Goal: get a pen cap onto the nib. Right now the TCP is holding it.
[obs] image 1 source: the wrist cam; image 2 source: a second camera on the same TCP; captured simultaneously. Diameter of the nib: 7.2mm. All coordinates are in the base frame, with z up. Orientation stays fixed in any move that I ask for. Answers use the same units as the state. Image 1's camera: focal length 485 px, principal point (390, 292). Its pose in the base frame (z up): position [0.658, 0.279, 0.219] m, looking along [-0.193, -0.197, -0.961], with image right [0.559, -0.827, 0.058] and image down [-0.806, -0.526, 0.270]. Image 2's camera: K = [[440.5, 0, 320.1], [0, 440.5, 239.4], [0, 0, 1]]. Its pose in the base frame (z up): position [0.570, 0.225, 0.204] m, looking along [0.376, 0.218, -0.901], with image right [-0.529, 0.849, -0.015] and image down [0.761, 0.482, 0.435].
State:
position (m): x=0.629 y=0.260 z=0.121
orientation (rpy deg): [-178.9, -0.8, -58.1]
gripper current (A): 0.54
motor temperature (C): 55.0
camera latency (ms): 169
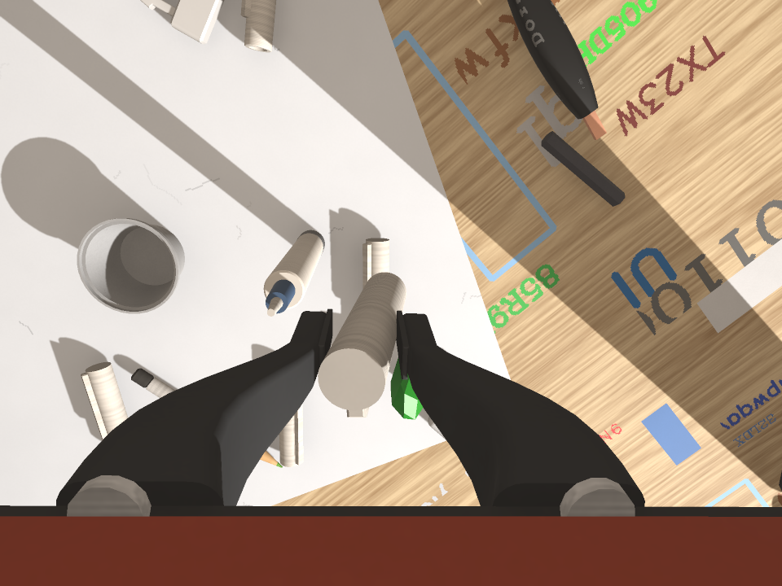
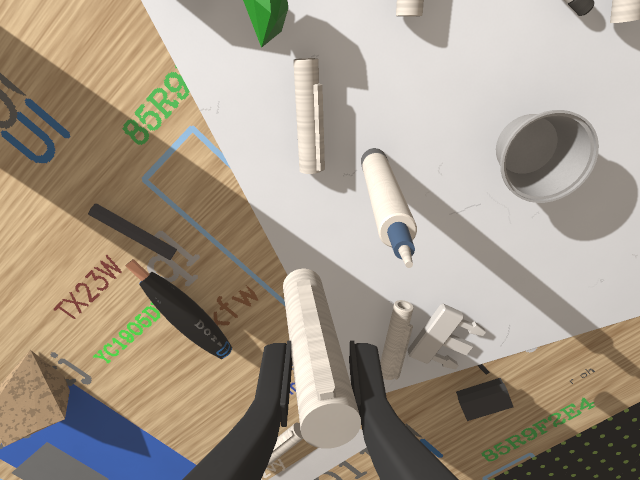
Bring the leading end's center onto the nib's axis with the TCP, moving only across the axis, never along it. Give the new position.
x=0.607 y=0.283 z=0.121
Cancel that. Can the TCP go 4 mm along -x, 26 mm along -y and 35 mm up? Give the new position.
x=0.625 y=0.234 z=0.156
